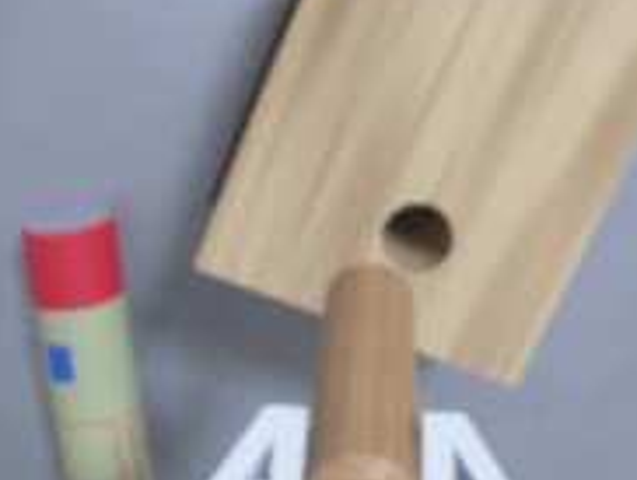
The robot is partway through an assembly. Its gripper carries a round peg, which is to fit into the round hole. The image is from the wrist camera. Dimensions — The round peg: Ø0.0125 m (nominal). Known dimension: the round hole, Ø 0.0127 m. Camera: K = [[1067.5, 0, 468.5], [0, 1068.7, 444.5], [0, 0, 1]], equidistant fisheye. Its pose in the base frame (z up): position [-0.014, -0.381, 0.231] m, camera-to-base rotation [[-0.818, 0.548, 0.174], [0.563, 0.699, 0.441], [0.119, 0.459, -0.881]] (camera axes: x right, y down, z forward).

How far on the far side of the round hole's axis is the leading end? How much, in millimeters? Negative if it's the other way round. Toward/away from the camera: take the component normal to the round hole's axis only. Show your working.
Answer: Leading end at (369, 297), round hole at (417, 238)
Gap along the axis ≈ 32.5 mm
Pushed straight in, it lands at (363, 234)
Its miss has a component of 13.2 px nearer to the camera
Scale that way ≈ 5.55 px/mm
Offset = 13.2 / 5.55 = 2.4 mm
So: -2.4

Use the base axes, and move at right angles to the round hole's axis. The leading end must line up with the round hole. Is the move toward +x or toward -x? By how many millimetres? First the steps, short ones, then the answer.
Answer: Move to the right ≈ 9.0 mm, along [-0.90, 0.44, 0.00]
Move further from the camera ≈ 2.4 mm, along [0.44, 0.90, 0.00]
x: 9.0 × -0.9 + 2.4 × 0.44 = -7.0 mm
So: -x, 7.0 mm

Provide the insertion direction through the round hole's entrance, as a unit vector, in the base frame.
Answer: [0.00, 0.00, -1.00]

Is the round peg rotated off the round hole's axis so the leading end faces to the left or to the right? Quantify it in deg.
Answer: Right, 4°

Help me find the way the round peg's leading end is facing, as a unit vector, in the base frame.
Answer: [-0.09, -0.03, -1.00]

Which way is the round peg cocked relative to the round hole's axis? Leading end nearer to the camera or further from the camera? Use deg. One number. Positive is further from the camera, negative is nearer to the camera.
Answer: -4

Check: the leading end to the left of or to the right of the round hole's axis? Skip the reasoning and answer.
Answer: Left

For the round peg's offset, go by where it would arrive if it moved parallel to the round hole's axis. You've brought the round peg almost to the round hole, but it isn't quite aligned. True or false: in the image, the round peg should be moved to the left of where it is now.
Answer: False

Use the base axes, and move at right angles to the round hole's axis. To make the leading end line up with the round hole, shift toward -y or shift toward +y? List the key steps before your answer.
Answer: Move to the right ≈ 9.0 mm, along [-0.90, 0.44, 0.00]
Move further from the camera ≈ 2.4 mm, along [0.44, 0.90, 0.00]
y: 9.0 × 0.44 + 2.4 × 0.9 = 6.1 mm
So: +y

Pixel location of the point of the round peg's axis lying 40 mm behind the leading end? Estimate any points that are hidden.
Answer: (363, 446)

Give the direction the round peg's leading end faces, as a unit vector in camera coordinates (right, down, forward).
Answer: [-0.06, -0.53, 0.85]

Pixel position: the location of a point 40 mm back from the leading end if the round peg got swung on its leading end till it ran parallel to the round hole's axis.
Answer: (382, 420)
